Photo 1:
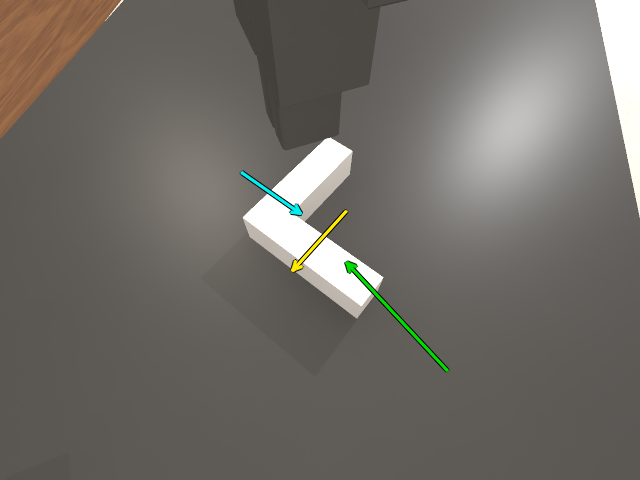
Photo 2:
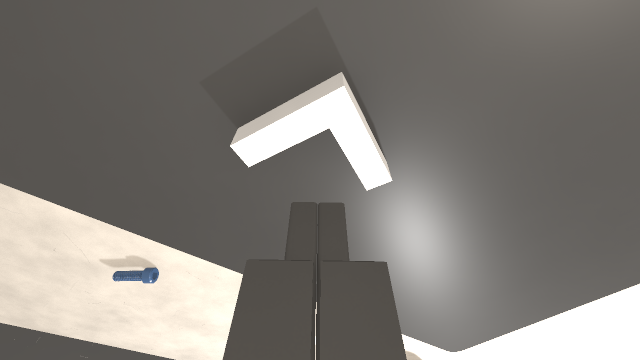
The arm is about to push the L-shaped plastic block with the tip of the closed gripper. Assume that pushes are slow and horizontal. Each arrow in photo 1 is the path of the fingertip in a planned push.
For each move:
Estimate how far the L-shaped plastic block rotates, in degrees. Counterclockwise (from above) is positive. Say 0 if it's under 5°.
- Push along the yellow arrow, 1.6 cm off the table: -30
